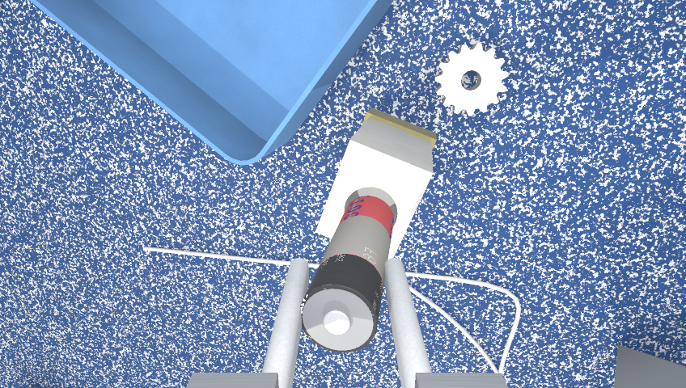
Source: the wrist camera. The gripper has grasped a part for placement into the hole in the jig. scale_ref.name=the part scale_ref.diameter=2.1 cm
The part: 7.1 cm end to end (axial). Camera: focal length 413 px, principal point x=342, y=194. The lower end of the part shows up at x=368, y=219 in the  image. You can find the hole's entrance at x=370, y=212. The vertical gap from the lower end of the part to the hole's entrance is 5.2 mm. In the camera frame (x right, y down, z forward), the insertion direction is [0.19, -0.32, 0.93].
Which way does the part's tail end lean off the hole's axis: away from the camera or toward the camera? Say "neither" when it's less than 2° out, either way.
neither
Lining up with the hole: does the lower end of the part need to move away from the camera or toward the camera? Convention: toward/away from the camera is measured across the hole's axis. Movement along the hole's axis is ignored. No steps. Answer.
Toward
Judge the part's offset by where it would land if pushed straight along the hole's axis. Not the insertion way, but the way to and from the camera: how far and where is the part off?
0.9 mm too far from the camera
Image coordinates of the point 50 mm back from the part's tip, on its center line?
x=349, y=280
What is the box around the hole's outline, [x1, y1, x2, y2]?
[344, 186, 397, 236]
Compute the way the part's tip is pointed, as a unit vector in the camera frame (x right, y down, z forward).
[0.18, -0.32, 0.93]
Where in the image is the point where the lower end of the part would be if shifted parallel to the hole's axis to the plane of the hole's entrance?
x=370, y=214
